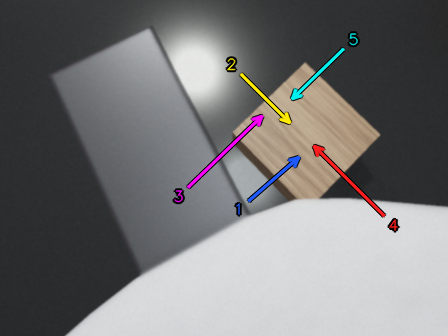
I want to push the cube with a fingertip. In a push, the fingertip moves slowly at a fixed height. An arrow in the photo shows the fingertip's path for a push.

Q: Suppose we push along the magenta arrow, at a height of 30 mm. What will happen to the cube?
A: It slides, and turns clockwise by about 35° (seen from above).
